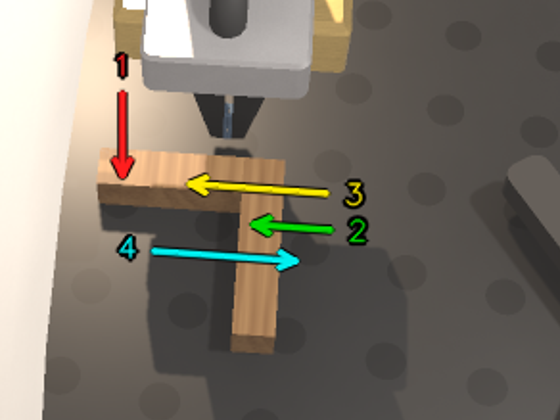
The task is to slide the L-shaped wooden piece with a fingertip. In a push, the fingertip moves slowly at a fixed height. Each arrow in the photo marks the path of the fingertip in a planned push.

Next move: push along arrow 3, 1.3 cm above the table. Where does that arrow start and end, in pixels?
From (326, 193) to (190, 184)

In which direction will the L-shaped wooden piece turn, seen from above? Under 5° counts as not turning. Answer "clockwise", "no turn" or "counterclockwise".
counterclockwise
